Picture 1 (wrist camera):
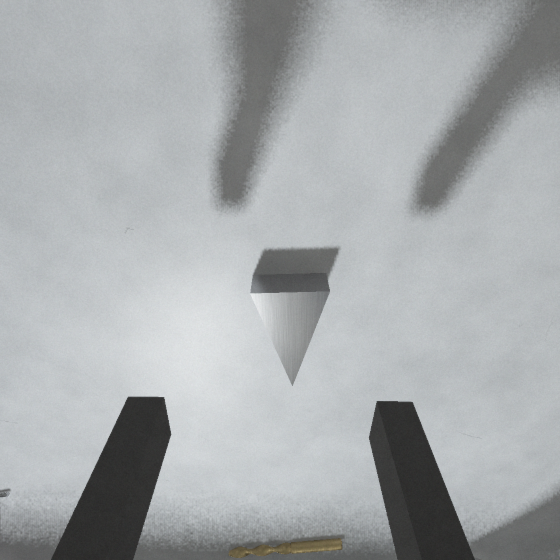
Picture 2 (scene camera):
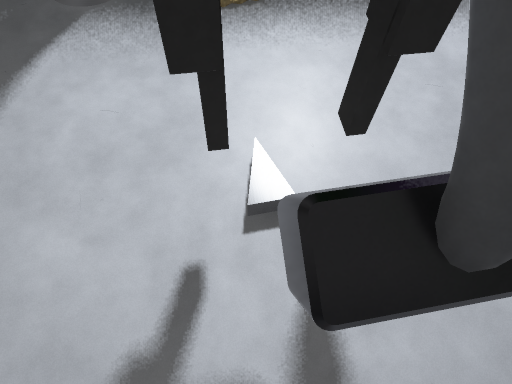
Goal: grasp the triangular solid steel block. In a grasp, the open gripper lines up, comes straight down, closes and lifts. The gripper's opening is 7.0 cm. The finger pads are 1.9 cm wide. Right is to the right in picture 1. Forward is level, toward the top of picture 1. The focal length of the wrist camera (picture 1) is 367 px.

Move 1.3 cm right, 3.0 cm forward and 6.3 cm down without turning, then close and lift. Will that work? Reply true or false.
false
